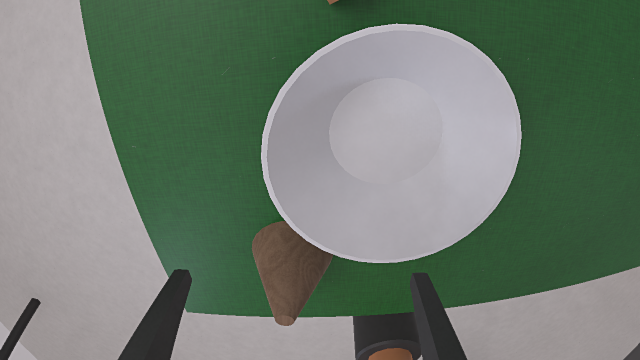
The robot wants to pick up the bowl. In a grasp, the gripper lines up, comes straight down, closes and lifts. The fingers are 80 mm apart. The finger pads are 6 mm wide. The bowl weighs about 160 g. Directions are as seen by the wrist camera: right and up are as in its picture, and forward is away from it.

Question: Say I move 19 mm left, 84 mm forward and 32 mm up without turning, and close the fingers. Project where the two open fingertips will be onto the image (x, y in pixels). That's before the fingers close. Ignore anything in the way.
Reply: [211, 184] and [341, 184]

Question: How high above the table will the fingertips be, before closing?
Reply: 58 mm

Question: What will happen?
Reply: The fingers miss it, and close on air.
